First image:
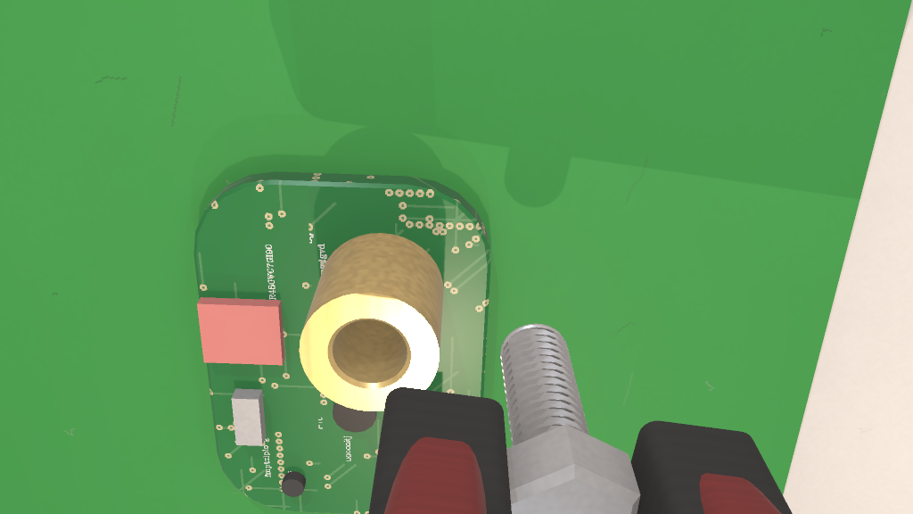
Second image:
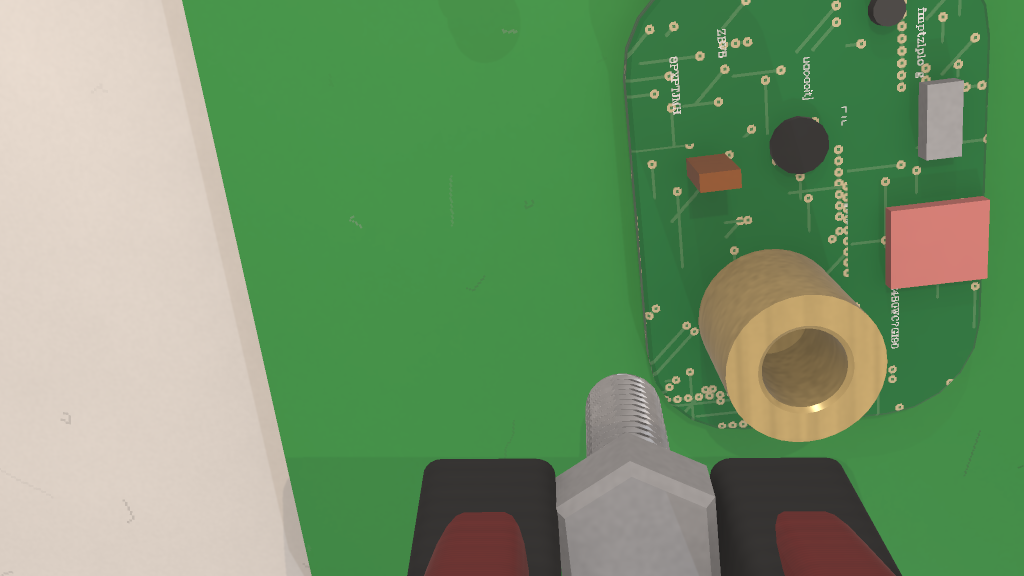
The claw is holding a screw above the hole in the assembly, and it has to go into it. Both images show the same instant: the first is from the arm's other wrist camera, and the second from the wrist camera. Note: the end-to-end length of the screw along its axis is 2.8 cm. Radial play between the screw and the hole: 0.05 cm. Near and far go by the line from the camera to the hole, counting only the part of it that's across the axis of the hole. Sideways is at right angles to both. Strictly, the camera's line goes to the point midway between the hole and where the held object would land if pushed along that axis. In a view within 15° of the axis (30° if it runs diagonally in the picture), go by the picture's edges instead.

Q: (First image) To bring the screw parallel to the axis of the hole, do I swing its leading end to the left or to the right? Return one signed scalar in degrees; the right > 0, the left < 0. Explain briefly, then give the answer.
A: Leading end at [533, 349]
20 mm back along its center line: [556, 470]
If it were straight, that would be at [546, 462]
The difference has a component of 10.6 px to the right
At about 10.34 px/mm, that's 10.6 / 10.34 = 1.0 mm
Its back end leans asin(1.0 / 20) = 3° that way, so its leading end points to the left
Final answer: 3

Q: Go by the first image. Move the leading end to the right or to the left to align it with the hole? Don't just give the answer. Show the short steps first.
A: Leading end at [533, 349], hole at [369, 354]
Gap along the axis ≈ 0.4 mm
Pushed straight in, it lands at [533, 348]
Its miss has a component of 163.5 px to the right
Scale that way ≈ 8.47 px/mm
Offset = 163.5 / 8.47 = 19.3 mm
Final answer: Left

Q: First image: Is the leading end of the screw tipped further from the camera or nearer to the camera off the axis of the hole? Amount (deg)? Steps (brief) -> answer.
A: If it were straight, the screw would be seen about 33° from end-on
It's seen about 36° from end-on
Its back end leans 36 - 33 = 3° further from the camera, so its leading end points nearer to the camera
Final answer: Nearer, 3°

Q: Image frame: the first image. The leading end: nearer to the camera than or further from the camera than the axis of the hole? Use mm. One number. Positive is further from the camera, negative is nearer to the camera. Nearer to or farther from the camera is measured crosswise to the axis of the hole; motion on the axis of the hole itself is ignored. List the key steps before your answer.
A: The first image: leading end at [533, 349], hole at [369, 354]
The second image: leading end at [622, 406], hole at [806, 370]
Let g be the gap along the axis, d the offset away from the first image's camera, and s the offset to the right in the first image
s ≈ 19.3 mm
In the first image it looks -4.0 mm out along the axis: 0.55 g + 0.82 d - 0.14 s = -4.0
In the second image it looks -6.8 mm out along the axis: 0.48 g - 0.76 d - 0.43 s = -6.8
Solving: g = 0.3 mm, d = -1.8 mm
Final answer: -1.8
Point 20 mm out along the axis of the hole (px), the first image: [347, 466]
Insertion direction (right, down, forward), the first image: [0.02, -0.45, 0.89]
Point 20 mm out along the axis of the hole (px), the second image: [872, 466]
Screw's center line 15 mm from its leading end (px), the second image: [629, 473]
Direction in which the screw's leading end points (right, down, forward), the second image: [0.07, -0.29, 0.96]
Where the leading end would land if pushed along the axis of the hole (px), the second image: [622, 405]

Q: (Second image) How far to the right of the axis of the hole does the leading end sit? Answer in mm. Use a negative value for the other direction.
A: -18.9

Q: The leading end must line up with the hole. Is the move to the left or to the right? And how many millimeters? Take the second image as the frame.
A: Right, 18.9 mm
